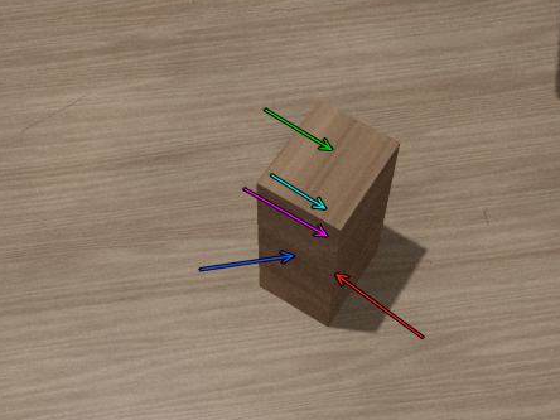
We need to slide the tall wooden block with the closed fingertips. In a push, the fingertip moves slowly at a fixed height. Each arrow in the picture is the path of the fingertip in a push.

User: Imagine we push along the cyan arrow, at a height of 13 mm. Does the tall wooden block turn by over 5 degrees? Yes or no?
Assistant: Yes
